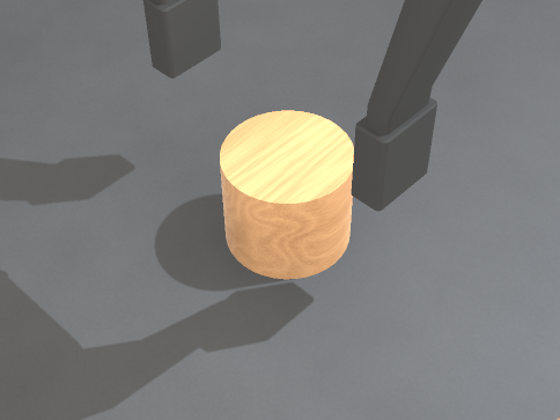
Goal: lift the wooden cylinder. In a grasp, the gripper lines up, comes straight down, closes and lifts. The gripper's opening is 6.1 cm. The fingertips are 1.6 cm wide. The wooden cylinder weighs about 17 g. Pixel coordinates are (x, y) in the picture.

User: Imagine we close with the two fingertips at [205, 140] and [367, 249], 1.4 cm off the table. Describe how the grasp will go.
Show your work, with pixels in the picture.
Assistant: Way in: clear.
The fingers overlap it by 1.5 cm from their tips.
Width at the pads: 3.4 cm
Once gripped, the pads press on it head-on.
Weight: about 17 g
Center of mass: [287, 194], 0.0 cm horizontally from the middle of where it's gripped
The pads can hold that.
Answer: It's held firmly, and lifts cleanly.
